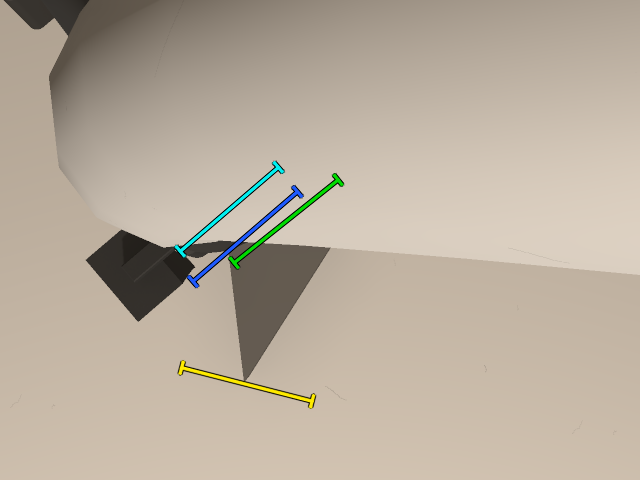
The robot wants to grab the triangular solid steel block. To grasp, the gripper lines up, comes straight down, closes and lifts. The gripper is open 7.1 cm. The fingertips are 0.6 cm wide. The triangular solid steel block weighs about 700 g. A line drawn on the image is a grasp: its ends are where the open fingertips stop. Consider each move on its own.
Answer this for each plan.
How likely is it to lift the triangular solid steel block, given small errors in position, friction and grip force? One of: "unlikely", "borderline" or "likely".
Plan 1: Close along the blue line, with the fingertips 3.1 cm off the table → unlikely
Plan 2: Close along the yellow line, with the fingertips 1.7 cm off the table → unlikely
